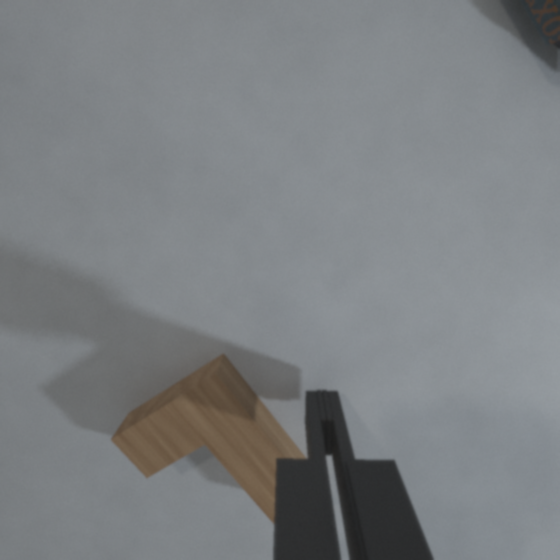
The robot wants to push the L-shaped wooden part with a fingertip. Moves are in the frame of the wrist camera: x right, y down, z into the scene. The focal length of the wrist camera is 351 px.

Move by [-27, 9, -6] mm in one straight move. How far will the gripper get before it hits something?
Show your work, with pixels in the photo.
Path of the gripper's tip: [321, 405] to [254, 433]
Height above the table: 7 mm to 16 mm
After 15 mm, a finger hits the L-shaped wooden part at [272, 444].
Answer: About 15 mm
